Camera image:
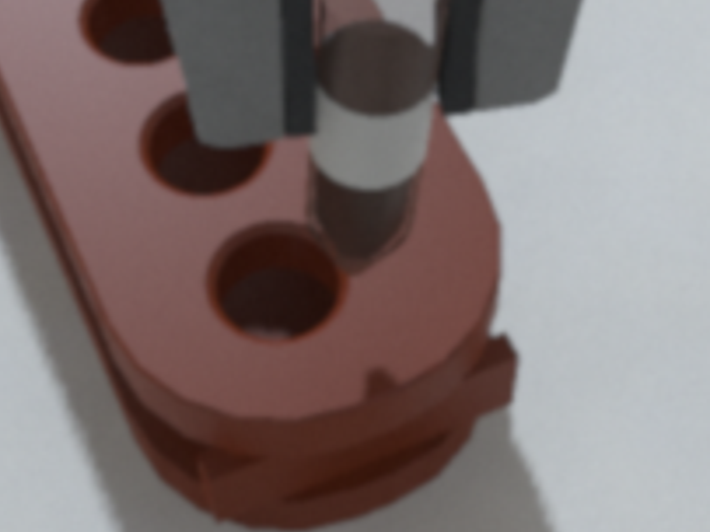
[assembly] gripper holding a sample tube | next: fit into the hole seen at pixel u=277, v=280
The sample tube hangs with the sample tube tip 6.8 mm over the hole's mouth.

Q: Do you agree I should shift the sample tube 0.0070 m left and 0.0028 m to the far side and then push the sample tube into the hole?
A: No. Tilt the sample tube's tail end 4° left, pivoting on its tip. Then make that move, and push it straight in.

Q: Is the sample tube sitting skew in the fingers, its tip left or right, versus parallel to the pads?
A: Left

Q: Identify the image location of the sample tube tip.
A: (353, 265)

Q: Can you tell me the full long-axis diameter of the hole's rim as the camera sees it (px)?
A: 126 px

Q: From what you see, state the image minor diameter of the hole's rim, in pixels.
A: 108 px

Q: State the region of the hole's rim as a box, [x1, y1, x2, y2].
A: [214, 227, 340, 335]

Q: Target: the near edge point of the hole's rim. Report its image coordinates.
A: (278, 335)

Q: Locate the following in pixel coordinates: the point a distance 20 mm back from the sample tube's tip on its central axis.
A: (368, 131)

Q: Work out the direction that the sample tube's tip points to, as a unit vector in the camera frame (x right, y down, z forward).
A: [0.01, 0.54, 0.84]

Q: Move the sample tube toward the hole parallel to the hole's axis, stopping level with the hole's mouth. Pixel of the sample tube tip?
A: (353, 304)

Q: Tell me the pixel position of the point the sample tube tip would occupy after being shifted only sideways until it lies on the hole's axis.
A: (274, 241)

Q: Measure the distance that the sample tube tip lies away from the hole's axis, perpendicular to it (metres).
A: 0.0075 m
